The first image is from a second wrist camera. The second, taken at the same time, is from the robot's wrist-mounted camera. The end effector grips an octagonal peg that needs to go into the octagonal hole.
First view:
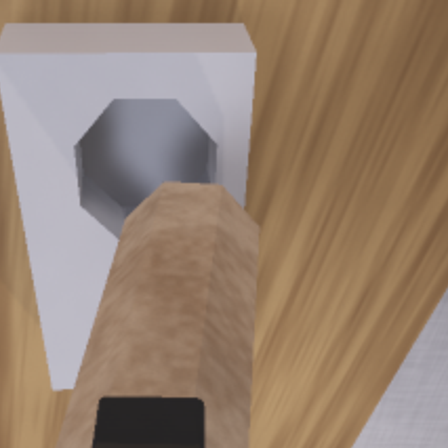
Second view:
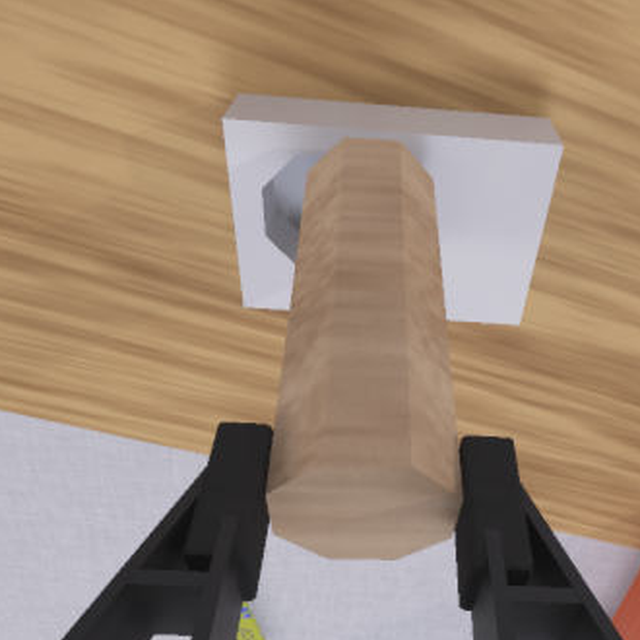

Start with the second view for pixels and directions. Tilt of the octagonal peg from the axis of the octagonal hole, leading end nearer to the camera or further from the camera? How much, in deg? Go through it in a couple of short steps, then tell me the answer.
Leading end at x=369, y=199
50 mm back along its center line: x=367, y=327
If it were straight, that would be at x=361, y=295
The difference has a component of 31.6 px further from the camera
At about 4.01 px/mm, that's 31.6 / 4.01 = 7.9 mm
Its rear end leans asin(7.9 / 50) = 9° that way, so its leading end points nearer to the camera
So: Nearer, 9°
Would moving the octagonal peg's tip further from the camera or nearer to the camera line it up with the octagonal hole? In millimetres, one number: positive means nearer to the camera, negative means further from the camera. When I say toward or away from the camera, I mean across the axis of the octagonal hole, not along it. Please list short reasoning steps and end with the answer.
The second view: leading end at x=369, y=199, octagonal hole at x=322, y=217
The first view: leading end at x=191, y=248, octagonal hole at x=147, y=176
Let g be the gap along the axis, d the offset away from the second view's camera, and s the offset to the right in the second view
s ≈ 12.3 mm
In the second view it looks -7.8 mm out along the axis: 0.42 g + 0.91 d - 0.07 s = -7.8
In the first view it looks 17.0 mm out along the axis: 0.38 g - 0.16 d + 0.91 s = 17.0
Solving: g = 10.1 mm, d = -12.3 mm
So: -12.3
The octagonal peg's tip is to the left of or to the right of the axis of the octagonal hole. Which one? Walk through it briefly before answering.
Leading end at x=369, y=199, octagonal hole at x=322, y=217
Gap along the axis ≈ 10.0 mm
Pushed straight in, it lands at x=371, y=184
Its miss has a component of 43.4 px to the right
Scale that way ≈ 3.53 px/mm
Offset = 43.4 / 3.53 = 12.3 mm
So: Right
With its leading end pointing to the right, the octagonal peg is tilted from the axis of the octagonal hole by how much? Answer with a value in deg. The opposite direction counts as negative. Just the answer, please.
-3
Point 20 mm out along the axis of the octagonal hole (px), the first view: x=149, y=213
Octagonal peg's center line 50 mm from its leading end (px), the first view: x=169, y=377
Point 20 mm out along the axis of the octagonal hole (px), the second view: x=315, y=249
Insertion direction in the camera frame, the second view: [0.00, -0.70, 0.72]
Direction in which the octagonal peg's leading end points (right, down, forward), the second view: [-0.01, -0.80, 0.59]
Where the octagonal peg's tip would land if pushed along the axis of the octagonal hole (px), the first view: x=188, y=229
